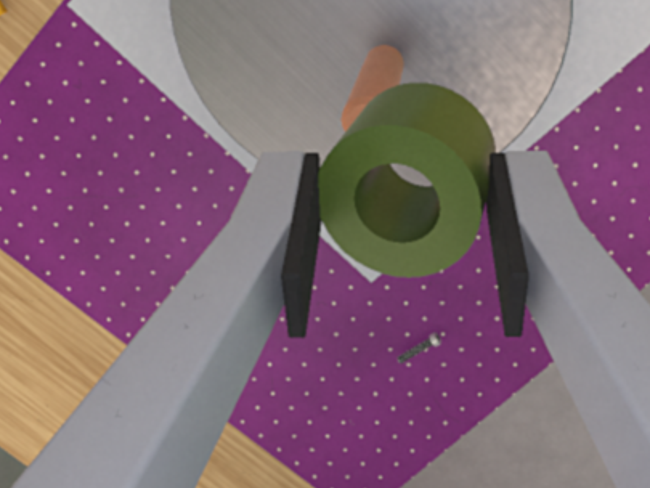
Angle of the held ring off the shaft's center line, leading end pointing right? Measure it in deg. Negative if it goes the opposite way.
+9
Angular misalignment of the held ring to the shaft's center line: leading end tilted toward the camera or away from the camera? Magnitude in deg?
Toward, 5°
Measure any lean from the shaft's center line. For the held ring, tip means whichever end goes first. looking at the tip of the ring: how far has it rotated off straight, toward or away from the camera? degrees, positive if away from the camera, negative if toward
-5°
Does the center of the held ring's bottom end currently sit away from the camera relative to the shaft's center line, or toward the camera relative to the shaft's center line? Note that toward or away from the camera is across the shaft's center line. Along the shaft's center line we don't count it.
Toward
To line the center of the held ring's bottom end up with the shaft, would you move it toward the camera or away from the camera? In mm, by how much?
Away, 12.4 mm
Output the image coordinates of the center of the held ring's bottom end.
(423, 151)
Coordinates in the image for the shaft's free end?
(365, 122)
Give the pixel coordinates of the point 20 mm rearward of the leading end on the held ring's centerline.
(397, 202)
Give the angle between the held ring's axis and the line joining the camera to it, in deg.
27°
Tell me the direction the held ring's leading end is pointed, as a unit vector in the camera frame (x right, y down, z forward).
[0.22, -0.35, 0.91]
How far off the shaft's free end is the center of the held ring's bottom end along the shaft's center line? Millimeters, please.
43.5 mm
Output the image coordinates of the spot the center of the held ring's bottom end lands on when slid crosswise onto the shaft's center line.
(341, 197)
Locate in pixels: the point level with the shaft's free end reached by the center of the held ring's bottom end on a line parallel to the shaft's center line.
(429, 85)
